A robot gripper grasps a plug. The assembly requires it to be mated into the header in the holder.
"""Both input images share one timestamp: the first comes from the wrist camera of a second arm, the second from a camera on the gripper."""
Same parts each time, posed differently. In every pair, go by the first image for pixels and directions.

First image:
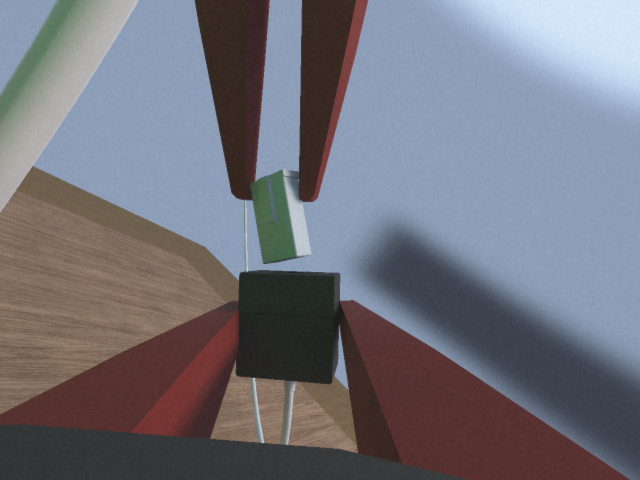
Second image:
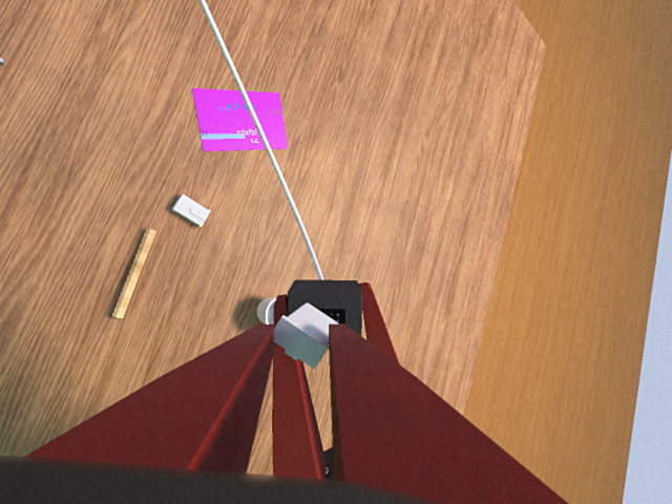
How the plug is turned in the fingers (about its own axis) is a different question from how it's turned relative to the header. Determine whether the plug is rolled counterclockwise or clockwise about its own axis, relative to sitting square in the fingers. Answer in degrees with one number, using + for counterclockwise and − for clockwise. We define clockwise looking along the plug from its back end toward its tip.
-31.4

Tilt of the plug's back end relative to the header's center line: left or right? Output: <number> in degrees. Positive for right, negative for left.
-11.5

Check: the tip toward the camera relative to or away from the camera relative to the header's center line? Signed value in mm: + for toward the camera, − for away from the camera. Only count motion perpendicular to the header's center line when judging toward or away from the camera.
0
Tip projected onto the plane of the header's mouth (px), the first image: (286, 272)
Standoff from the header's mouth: 4 mm

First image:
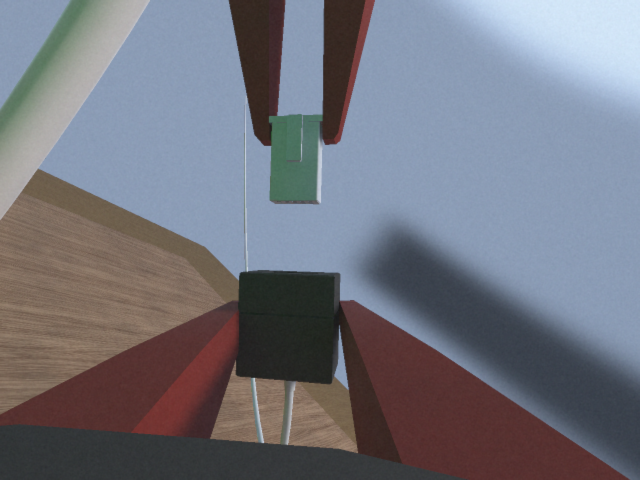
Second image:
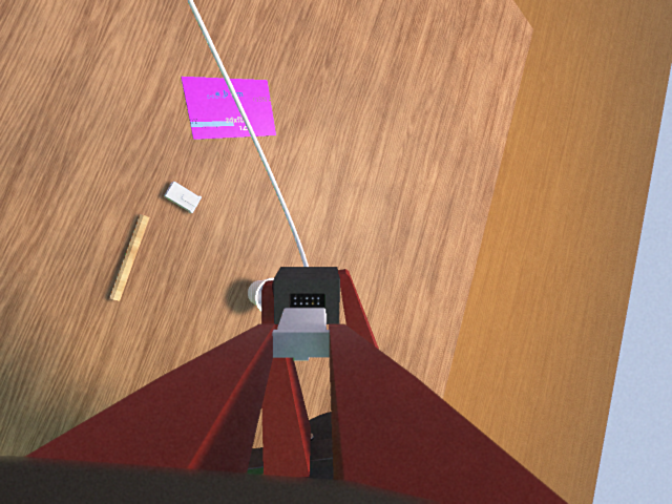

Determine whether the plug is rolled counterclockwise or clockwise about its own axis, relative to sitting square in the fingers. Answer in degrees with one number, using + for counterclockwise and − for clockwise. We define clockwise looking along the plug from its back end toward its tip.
0.0

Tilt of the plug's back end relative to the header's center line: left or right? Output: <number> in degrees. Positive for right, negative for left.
0.0

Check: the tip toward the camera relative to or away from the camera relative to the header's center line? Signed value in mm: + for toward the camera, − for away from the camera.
0
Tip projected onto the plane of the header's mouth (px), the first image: (293, 272)
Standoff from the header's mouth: 22 mm
